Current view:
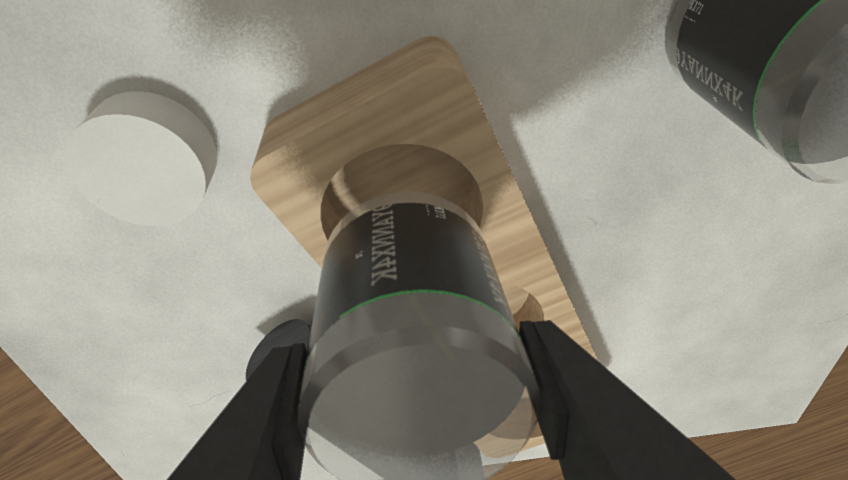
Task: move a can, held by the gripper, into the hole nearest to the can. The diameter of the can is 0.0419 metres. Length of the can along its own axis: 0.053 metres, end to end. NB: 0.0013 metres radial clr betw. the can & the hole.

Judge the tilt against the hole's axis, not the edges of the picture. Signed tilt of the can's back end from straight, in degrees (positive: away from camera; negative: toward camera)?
-8°
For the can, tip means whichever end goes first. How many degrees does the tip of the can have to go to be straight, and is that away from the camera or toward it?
8°, toward the camera
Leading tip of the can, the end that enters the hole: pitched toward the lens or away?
Away
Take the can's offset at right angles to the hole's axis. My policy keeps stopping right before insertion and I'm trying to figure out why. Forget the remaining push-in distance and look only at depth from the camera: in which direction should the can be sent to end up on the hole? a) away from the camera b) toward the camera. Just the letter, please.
b
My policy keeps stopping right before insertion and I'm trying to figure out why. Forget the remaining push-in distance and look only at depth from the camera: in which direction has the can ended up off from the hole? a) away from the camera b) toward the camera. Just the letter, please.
a
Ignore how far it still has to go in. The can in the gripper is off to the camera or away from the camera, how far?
Away from the camera, 5 mm.
